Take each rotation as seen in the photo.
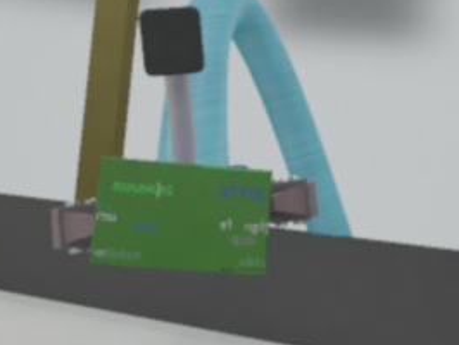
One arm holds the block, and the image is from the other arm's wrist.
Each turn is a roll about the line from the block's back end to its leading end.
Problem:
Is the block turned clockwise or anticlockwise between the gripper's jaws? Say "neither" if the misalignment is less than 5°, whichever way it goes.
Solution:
Clockwise

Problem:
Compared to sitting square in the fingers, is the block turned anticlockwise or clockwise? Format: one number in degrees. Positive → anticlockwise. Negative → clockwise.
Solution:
-11
